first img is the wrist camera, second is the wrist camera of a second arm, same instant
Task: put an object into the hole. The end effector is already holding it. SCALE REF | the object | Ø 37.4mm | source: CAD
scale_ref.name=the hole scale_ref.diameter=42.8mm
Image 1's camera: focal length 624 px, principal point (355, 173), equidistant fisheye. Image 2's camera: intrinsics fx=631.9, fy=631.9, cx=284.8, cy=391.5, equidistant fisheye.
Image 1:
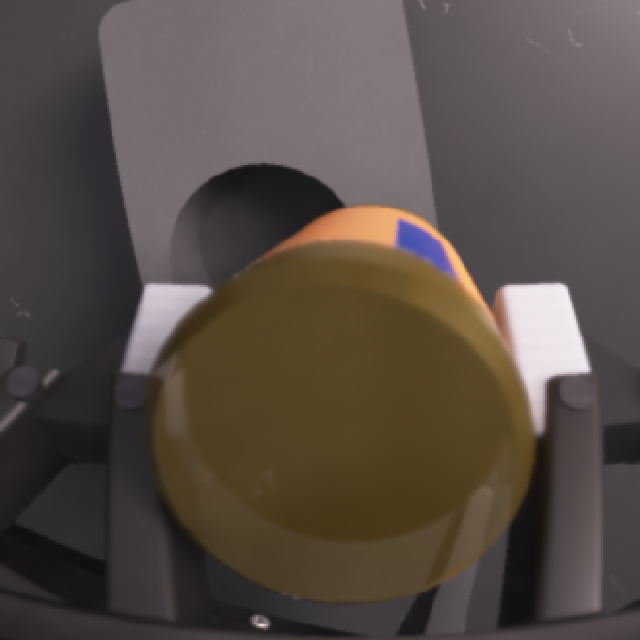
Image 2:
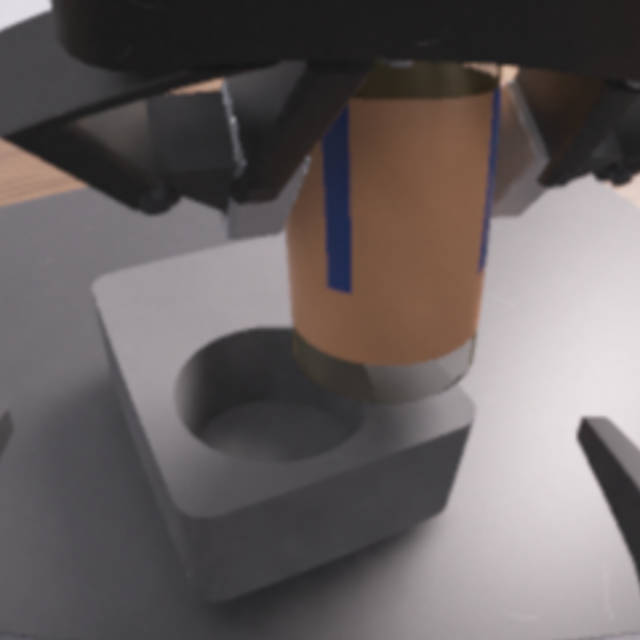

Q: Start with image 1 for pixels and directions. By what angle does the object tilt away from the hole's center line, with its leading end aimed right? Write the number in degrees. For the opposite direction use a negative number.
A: 4
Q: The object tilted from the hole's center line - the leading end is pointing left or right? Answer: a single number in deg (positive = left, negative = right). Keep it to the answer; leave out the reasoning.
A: -4
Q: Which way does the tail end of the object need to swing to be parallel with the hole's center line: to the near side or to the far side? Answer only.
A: Far side
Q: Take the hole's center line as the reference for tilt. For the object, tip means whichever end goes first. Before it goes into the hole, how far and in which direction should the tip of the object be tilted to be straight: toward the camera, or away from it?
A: 3° toward the camera
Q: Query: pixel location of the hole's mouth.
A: (264, 263)
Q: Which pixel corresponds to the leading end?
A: (371, 296)
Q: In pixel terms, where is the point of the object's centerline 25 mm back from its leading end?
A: (363, 329)
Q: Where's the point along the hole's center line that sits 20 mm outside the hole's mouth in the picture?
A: (247, 289)
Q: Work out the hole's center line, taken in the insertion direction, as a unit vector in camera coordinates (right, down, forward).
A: [0.02, -0.09, 1.00]
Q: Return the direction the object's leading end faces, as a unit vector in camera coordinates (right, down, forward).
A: [0.08, -0.02, 1.00]
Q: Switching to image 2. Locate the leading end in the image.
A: (383, 351)
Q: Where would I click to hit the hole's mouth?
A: (273, 386)
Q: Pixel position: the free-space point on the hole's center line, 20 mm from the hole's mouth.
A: (273, 309)
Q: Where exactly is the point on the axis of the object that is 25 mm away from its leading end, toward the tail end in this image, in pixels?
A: (386, 243)
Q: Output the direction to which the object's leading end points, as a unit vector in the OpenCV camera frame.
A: [0.07, 0.77, 0.64]
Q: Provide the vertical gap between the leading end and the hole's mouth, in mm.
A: 8.5
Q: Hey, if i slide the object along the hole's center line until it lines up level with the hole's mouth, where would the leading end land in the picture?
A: (379, 381)
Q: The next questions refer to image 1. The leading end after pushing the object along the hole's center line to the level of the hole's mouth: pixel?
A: (371, 284)
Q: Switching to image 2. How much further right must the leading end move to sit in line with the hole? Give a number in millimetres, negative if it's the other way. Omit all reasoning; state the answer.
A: -22.6
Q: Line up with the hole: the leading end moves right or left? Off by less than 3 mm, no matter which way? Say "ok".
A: Left
